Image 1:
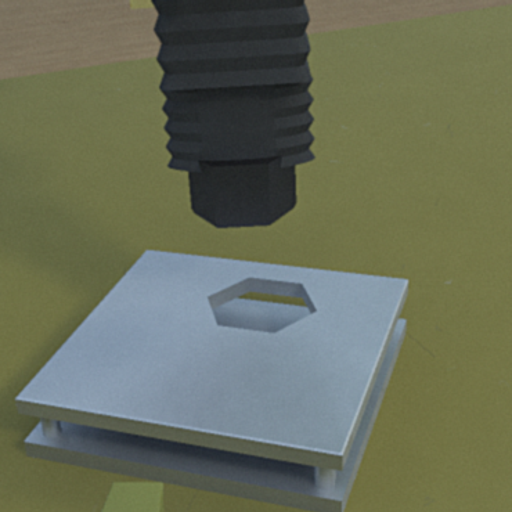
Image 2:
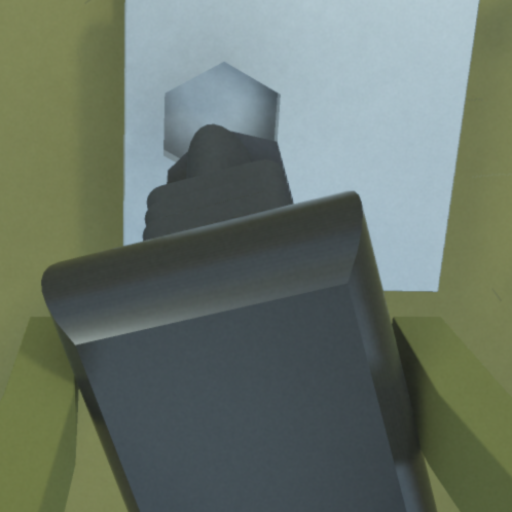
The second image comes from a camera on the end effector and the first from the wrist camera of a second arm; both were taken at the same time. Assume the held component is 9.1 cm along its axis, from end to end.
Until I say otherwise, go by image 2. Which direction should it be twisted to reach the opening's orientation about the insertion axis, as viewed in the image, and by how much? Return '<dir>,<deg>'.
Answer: clockwise,18

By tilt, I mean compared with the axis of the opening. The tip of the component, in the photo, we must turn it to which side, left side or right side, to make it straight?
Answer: left

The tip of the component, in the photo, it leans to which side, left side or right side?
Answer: right

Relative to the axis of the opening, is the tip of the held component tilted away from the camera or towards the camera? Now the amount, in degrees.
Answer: 1° towards

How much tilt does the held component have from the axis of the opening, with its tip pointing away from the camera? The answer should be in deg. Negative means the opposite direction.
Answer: -1

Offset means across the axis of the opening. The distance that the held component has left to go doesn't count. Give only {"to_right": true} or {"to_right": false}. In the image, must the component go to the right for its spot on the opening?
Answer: {"to_right": true}

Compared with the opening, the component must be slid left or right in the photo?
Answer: Right

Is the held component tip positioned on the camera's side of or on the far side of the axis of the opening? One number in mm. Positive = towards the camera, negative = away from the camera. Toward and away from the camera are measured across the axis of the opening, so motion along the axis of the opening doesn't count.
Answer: -3.8

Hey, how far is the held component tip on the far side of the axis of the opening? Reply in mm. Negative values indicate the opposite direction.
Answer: 3.8
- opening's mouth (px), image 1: [261, 303]
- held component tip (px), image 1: [244, 210]
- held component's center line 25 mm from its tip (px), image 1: [238, 121]
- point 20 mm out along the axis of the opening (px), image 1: [258, 241]
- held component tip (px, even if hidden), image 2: [230, 182]
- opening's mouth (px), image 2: [221, 125]
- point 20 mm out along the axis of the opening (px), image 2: [227, 152]
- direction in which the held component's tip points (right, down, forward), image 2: [0.09, -0.39, 0.92]
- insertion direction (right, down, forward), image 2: [0.04, -0.36, 0.93]
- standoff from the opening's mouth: 29.1 mm
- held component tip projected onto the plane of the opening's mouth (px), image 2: [220, 140]
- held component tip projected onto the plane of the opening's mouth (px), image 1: [248, 302]
